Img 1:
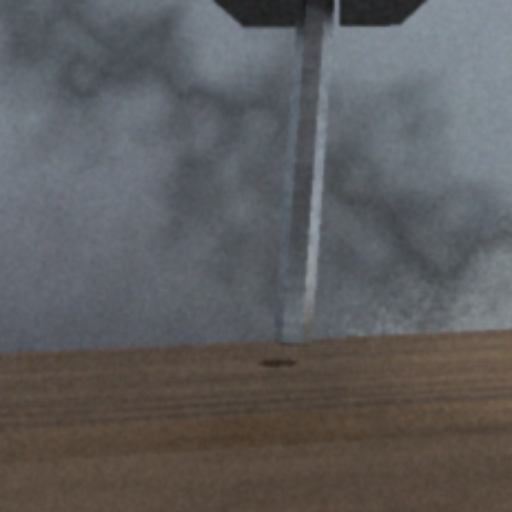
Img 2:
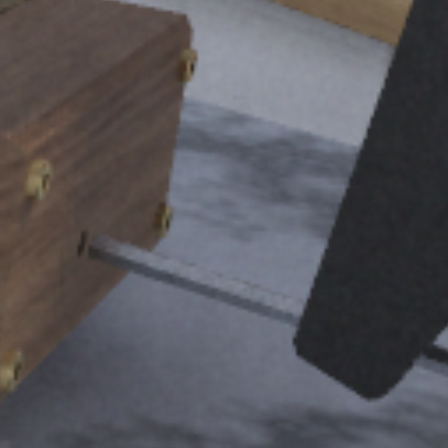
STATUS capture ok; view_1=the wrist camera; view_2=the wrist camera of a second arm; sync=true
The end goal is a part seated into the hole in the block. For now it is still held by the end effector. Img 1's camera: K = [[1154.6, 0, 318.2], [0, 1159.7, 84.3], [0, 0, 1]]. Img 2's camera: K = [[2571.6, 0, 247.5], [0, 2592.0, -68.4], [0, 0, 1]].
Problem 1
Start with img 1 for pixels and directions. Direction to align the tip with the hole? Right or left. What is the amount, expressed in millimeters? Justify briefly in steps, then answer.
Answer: Tip at (292, 344), hole at (277, 363)
Gap along the axis ≈ 1.6 mm
Pushed straight in, it lands at (292, 363)
Its miss has a component of 15.0 px right
Scale that way ≈ 11.78 px/mm
Offset = 15.0 / 11.78 = 1.3 mm
Answer: 1.3 mm left
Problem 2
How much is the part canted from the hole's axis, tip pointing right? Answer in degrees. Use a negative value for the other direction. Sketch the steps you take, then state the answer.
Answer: Tip at (292, 344)
20 mm back along its center line: (308, 110)
If it were straight, that would be at (289, 108)
The difference has a component of 19.7 px right
At about 11.56 px/mm, that's 19.7 / 11.56 = 1.7 mm
Its back end leans asin(1.7 / 20) = 5° that way, so its tip points left
Answer: -5
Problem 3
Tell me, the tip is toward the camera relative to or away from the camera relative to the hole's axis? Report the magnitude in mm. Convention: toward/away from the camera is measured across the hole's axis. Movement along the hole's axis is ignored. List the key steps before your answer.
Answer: Img 1: tip at (292, 344), hole at (277, 363)
Img 2: tip at (92, 245), hole at (82, 242)
Let g be the gap along the axis, d the offset away from img 1's camera, and s the offset to the right in img 1
s ≈ 1.3 mm
In img 1 it looks 1.5 mm out along the axis: 0.98 g + 0.19 d = 1.5
In img 2 it looks 0.0 mm across the axis (down is positive): 0.99 d + 0.15 s = 0.0
Solving: g = 1.6 mm, d = -0.2 mm
Answer: 0.2 mm toward
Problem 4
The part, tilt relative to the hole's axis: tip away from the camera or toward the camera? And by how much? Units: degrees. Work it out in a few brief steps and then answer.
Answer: If it were straight, the part would be seen about 80° from end-on
It's seen about 85° from end-on
Its back end leans 85 - 80 = 5° away from the camera, so its tip points toward the camera
Answer: 5° toward
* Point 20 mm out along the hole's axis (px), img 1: (274, 126)
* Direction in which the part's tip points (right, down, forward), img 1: [-0.07, 0.99, -0.13]
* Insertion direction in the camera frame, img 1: [0.01, 1.00, -0.05]
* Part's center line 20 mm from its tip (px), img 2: (247, 296)
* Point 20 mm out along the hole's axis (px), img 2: (243, 278)
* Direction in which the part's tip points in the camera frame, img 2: [-0.92, -0.27, 0.27]
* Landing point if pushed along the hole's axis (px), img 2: (80, 242)
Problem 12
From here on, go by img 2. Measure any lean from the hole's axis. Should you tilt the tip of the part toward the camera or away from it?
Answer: toward
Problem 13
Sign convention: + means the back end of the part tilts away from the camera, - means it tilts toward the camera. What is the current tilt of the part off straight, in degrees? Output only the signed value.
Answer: -4
